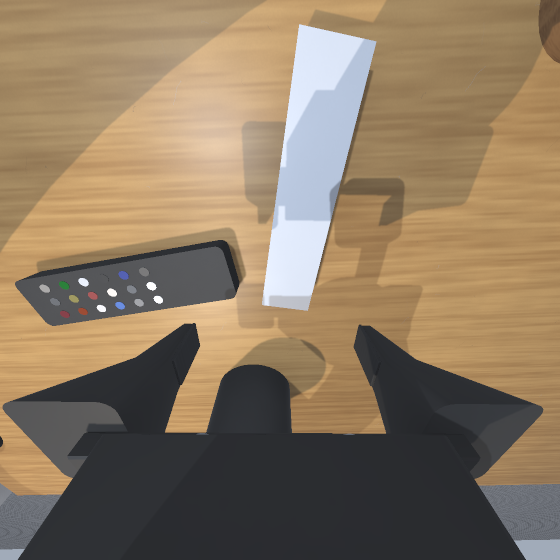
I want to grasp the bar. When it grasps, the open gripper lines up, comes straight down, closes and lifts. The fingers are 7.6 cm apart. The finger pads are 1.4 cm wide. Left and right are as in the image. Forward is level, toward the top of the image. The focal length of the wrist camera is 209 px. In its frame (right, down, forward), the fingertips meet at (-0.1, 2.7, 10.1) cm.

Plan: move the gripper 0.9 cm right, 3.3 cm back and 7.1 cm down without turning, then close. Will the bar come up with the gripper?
No.

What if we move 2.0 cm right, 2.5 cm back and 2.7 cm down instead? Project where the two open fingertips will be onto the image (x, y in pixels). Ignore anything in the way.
(250, 335) and (367, 336)

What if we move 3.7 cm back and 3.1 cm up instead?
(188, 449) and (365, 450)

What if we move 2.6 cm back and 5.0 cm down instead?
(227, 315) and (328, 316)
